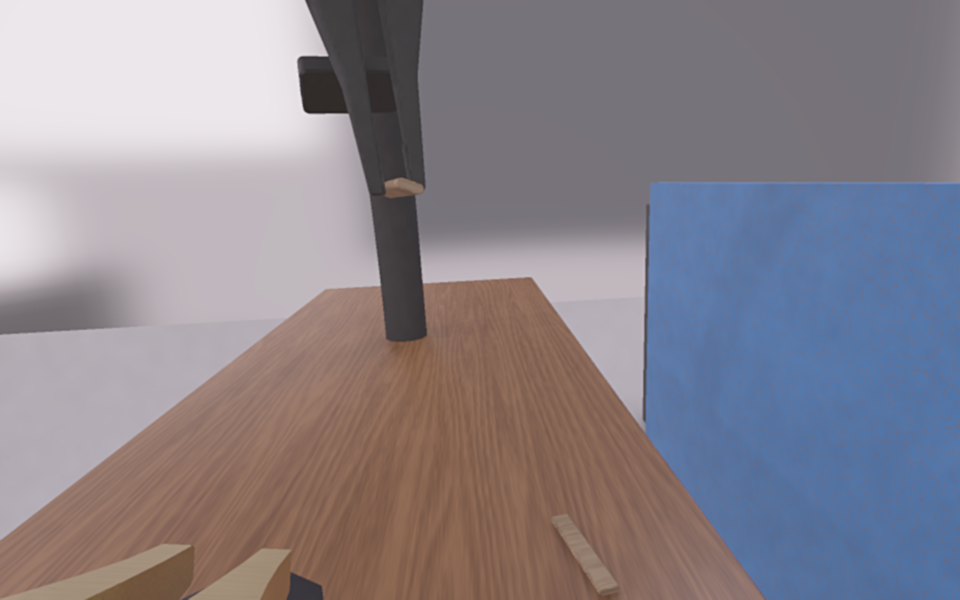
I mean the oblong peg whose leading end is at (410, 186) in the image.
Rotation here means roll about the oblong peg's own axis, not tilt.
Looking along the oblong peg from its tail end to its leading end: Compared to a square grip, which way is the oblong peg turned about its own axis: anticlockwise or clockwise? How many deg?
anticlockwise, 21 deg
